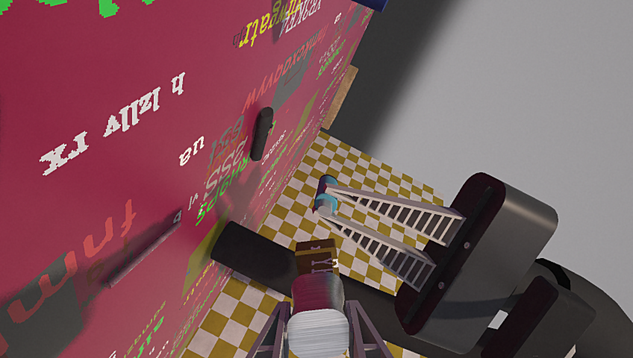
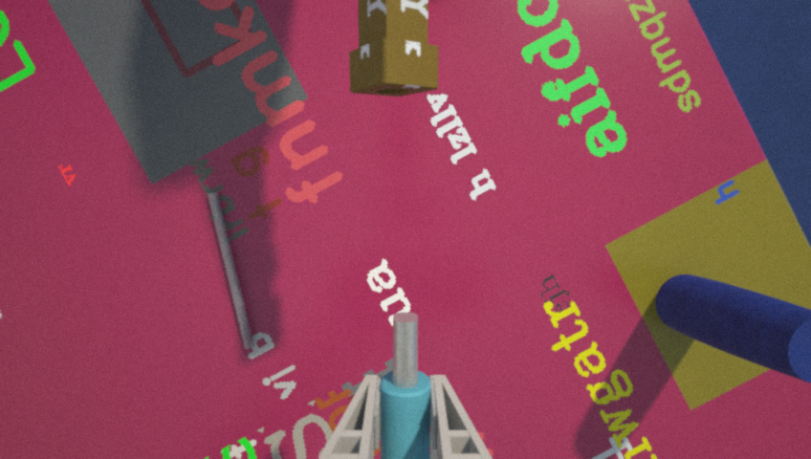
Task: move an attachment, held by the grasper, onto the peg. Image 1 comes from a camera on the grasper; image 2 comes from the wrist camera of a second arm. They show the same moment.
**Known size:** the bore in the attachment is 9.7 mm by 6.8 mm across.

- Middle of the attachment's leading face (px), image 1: (317,254)
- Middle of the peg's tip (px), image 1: (324,211)
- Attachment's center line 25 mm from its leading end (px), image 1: (317,283)
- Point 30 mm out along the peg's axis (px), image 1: (322,228)
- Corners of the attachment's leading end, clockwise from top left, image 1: (295,242), (334,237), (338,267), (300,271)
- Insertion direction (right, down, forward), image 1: [0.06, -0.21, 0.98]
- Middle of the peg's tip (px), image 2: (405,317)
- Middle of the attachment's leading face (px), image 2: (392,91)
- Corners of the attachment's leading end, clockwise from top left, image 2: (348,93), (385,84), (439,89), (399,96)
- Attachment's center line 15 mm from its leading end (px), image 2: (392,26)
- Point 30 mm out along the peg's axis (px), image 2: (405,201)
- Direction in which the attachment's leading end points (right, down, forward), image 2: [0.00, 0.99, 0.17]
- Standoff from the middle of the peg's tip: 57.1 mm
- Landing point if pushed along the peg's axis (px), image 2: (393,317)
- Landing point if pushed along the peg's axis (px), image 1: (322,216)
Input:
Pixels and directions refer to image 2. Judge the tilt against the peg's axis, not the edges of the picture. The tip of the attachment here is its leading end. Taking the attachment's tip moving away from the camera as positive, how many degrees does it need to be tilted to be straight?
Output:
-4°
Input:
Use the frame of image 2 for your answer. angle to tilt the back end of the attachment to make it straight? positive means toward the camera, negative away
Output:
-4°
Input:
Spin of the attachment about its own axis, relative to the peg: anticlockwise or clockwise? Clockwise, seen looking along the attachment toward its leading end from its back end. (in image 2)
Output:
Anticlockwise
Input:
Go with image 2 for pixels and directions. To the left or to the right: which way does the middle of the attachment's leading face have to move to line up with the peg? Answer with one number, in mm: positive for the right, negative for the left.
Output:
3.1
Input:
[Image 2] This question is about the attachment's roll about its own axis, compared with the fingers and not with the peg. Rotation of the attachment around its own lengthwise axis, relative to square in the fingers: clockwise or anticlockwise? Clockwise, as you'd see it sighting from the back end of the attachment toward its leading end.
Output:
Anticlockwise
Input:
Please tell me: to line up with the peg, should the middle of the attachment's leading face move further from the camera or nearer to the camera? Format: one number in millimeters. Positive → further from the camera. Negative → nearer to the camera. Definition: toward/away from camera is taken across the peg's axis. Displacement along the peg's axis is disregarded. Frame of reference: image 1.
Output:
-3.0
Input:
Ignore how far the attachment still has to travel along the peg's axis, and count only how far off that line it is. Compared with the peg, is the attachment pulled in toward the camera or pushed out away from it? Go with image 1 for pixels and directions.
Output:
Pushed out
